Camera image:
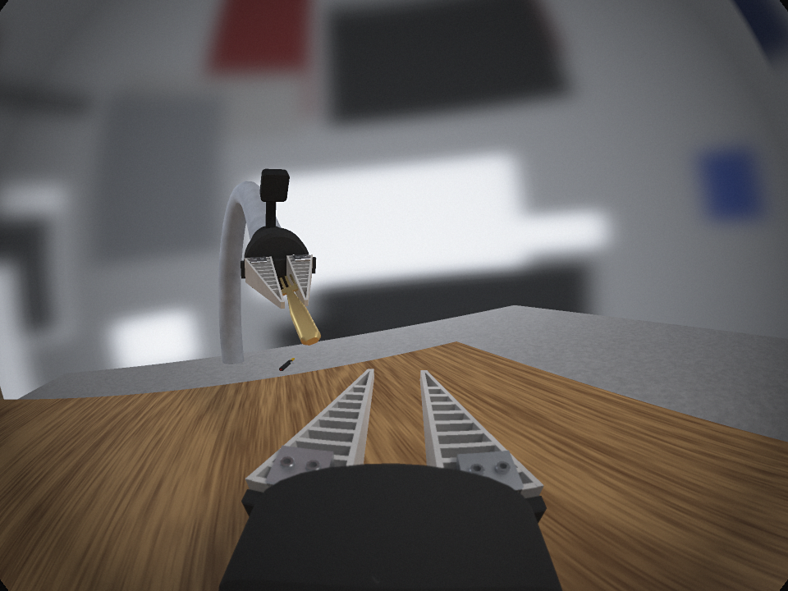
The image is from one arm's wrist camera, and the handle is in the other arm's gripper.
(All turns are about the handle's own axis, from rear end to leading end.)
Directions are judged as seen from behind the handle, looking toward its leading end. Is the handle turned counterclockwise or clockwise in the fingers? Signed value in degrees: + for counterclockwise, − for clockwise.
-17

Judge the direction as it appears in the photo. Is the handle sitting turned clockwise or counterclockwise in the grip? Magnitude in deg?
counterclockwise, 17 deg

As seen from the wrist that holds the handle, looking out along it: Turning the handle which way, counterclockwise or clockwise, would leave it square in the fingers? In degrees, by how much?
counterclockwise, 17 deg

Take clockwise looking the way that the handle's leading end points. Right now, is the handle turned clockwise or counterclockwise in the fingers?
clockwise
